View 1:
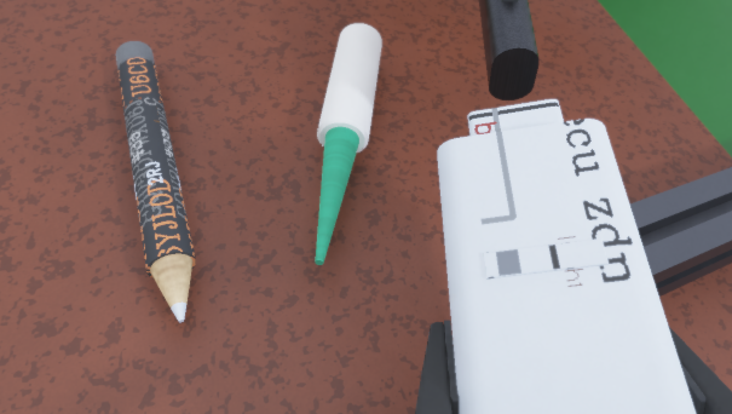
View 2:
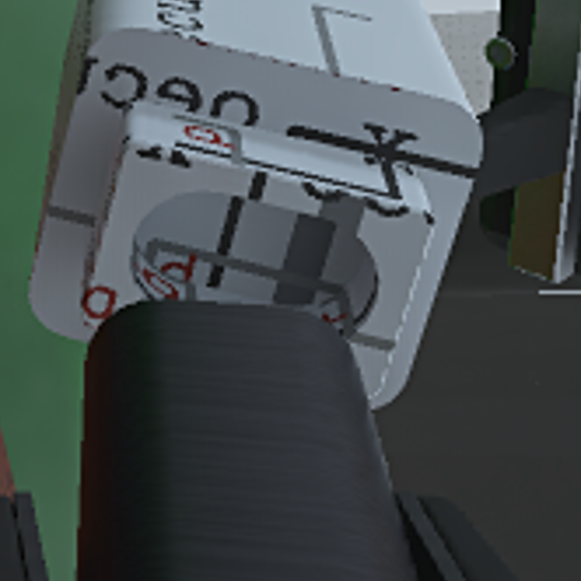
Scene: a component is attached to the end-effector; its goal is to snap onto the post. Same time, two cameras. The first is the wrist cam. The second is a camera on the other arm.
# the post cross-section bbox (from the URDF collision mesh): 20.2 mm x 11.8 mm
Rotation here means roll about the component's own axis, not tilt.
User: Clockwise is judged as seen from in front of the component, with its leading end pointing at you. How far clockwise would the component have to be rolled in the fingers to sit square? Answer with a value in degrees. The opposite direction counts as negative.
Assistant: -10.9

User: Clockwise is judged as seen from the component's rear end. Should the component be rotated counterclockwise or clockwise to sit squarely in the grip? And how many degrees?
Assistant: Clockwise, 10.9°
